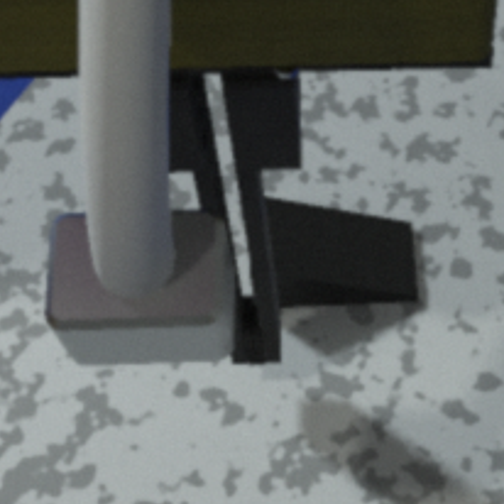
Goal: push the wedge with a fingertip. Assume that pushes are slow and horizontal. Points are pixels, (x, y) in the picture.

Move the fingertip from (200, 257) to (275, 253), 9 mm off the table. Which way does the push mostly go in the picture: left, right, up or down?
right

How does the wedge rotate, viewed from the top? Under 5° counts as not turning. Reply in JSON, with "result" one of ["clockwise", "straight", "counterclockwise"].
{"result": "straight"}
